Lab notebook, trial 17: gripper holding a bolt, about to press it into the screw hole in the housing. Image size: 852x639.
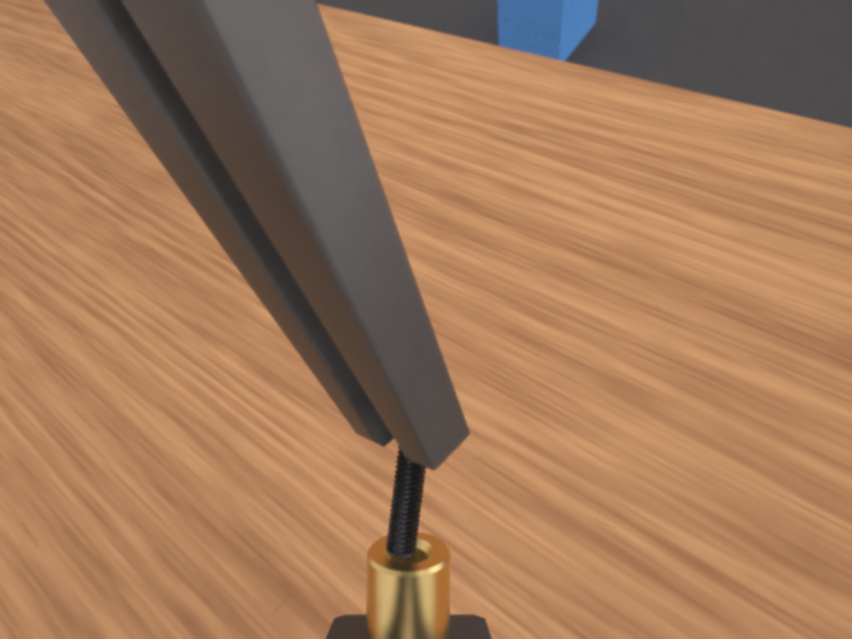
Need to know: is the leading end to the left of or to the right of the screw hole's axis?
left
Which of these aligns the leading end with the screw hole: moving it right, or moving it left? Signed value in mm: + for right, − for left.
1
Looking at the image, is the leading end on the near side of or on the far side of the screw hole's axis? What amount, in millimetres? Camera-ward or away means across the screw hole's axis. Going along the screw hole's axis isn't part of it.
near side, 1 mm
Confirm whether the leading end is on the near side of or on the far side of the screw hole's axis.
near side
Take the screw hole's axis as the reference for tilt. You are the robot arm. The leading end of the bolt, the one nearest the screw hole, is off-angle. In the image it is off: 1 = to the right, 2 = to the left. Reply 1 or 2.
2
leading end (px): (400, 550)
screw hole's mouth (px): (408, 550)
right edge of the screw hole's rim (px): (427, 549)
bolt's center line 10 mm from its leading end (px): (410, 475)
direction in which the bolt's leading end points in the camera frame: [-0.12, 0.99, 0.08]
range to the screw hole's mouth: 7.0 cm
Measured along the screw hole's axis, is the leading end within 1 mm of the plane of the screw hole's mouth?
yes
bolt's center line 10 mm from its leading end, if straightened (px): (401, 473)
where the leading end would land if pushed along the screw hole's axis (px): (400, 552)
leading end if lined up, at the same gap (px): (408, 547)
